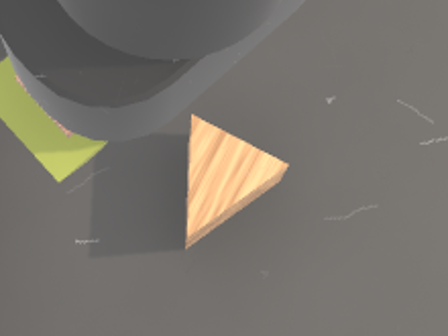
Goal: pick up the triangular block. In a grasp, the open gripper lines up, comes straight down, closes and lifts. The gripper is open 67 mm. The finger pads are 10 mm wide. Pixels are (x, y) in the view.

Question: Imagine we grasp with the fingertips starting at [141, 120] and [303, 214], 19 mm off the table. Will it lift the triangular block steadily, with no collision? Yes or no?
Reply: Yes
